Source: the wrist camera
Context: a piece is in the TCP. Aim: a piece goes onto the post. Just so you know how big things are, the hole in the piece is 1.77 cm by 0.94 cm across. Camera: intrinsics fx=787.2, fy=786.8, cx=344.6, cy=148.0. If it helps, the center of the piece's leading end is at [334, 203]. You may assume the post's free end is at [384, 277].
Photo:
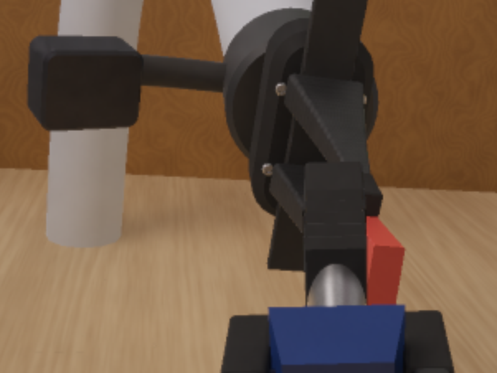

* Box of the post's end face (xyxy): [363, 245, 405, 309]
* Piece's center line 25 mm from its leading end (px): [335, 264]
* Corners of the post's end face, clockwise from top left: [374, 245], [405, 247], [395, 309], [363, 307]
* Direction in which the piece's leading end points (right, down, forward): [-0.02, -0.42, 0.91]
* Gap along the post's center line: 16.2 mm
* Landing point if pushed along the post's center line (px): [321, 185]
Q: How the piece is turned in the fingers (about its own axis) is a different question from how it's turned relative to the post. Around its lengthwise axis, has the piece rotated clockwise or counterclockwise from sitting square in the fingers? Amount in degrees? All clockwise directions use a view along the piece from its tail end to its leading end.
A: 0°
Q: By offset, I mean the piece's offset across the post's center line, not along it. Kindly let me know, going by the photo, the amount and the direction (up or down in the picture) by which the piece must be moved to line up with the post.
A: Down, 25.1 mm
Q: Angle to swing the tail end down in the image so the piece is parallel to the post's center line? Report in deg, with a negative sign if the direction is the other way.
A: -13
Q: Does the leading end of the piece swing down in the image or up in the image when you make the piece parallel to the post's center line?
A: Down
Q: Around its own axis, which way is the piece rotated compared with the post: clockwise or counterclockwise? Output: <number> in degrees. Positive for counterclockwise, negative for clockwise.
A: 11
